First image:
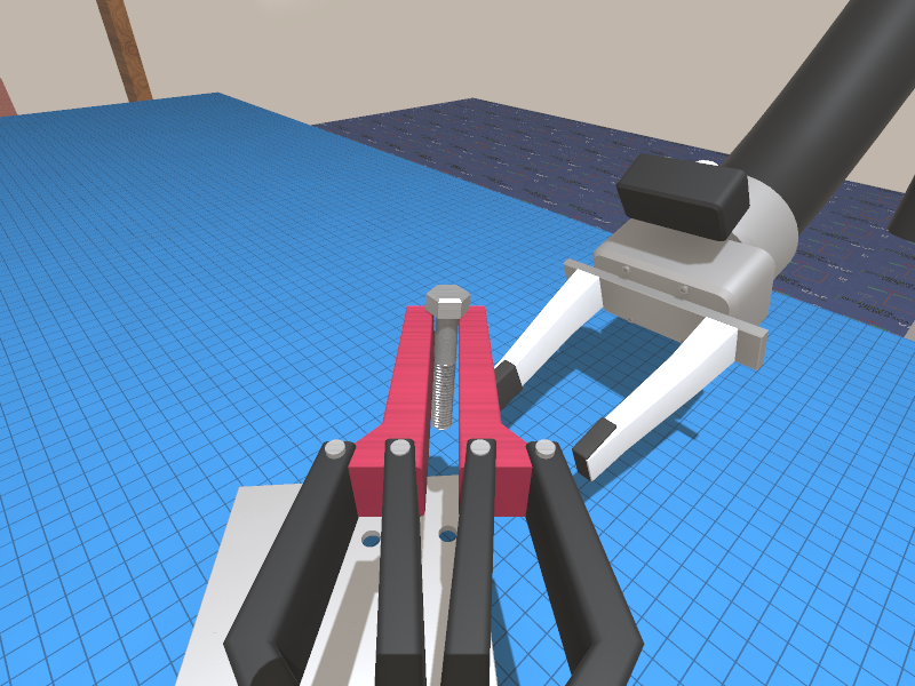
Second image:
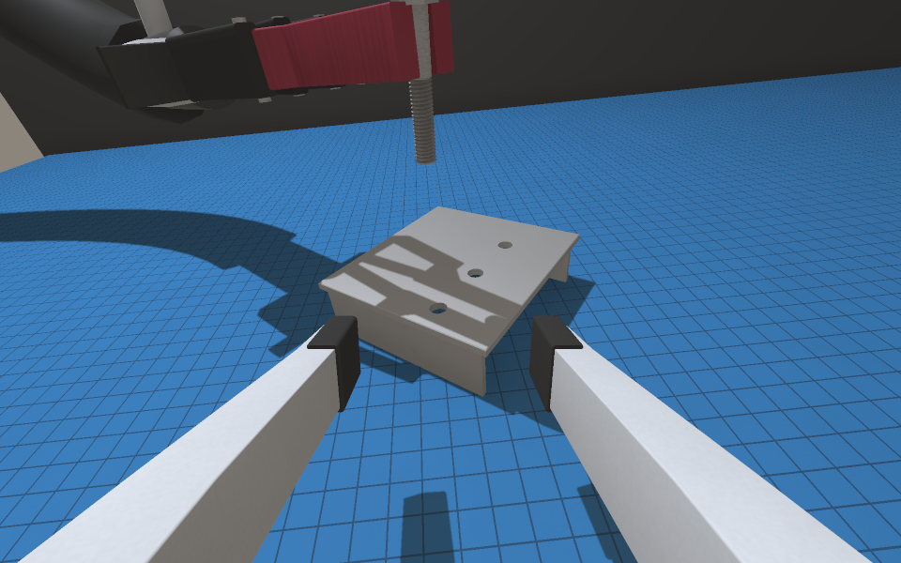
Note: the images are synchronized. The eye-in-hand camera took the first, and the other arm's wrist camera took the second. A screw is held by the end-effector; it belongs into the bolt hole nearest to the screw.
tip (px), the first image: (441, 423)
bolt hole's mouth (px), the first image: (447, 533)
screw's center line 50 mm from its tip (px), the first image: (447, 303)
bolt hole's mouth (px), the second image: (438, 308)
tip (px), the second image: (426, 160)
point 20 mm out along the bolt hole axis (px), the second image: (434, 272)
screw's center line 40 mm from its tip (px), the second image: (416, 34)
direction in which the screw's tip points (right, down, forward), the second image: [0.04, 0.76, 0.65]
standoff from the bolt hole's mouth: 69 mm
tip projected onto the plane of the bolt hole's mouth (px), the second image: (441, 305)
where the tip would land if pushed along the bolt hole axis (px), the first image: (441, 533)

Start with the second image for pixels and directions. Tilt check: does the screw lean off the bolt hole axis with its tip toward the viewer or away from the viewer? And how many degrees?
away, 5°

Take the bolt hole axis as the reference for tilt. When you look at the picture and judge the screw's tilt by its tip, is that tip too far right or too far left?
The tip is too far left.

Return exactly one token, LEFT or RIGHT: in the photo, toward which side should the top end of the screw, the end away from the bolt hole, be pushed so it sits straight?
LEFT
